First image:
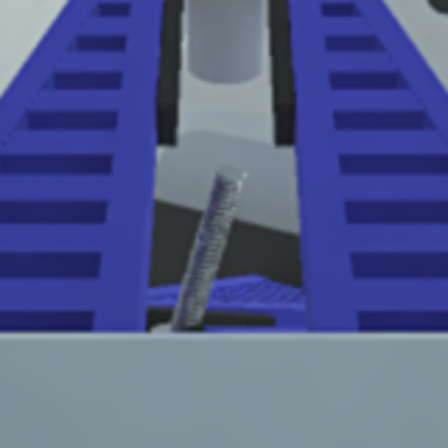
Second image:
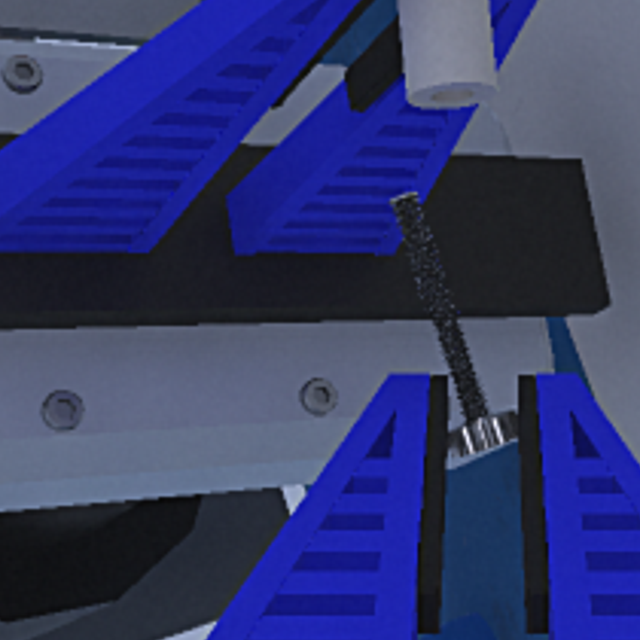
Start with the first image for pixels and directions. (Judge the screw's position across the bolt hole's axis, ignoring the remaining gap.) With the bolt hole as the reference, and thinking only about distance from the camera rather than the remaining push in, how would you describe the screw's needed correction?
Further from the camera

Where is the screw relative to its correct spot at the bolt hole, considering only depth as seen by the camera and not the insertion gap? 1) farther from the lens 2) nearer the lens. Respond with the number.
2

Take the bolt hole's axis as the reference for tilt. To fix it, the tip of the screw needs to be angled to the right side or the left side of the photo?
It needs to be angled to the left side.

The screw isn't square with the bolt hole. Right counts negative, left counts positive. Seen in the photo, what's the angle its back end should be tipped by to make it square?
-14°
